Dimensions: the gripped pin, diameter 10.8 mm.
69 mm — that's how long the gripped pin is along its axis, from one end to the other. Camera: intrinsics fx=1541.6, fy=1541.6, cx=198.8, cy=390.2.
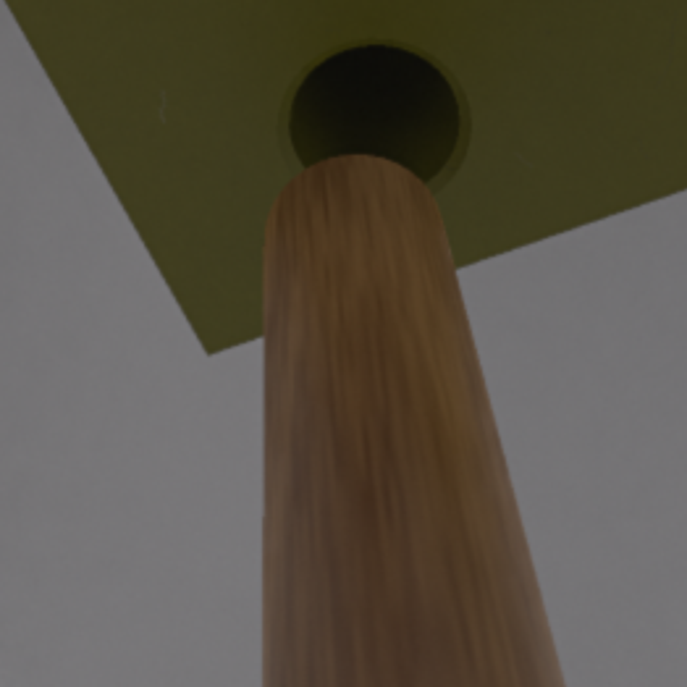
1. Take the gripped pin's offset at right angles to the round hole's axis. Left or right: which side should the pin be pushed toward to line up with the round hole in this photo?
right
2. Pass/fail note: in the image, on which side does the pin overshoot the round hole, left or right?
Left
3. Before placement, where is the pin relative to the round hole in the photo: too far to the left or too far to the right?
It's too far to the left.
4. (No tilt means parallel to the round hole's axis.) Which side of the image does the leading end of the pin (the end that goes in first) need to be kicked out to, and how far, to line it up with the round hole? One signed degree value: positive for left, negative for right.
-4°
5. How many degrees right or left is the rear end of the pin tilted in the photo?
4° right.
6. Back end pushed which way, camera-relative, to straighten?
Away from the camera.
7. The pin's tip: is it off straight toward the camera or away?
Away, by 8°.
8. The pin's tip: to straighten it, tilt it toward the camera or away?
Toward, by 8°.
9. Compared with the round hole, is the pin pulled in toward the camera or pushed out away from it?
Pushed out
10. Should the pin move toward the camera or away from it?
toward
